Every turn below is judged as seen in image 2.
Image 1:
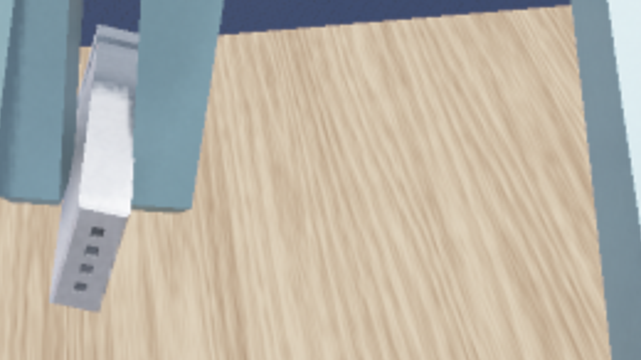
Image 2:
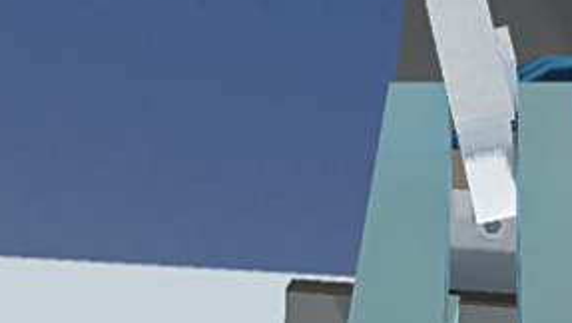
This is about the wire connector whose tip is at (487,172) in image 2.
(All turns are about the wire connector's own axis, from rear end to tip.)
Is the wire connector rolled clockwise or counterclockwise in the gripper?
counterclockwise

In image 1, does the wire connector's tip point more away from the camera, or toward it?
toward
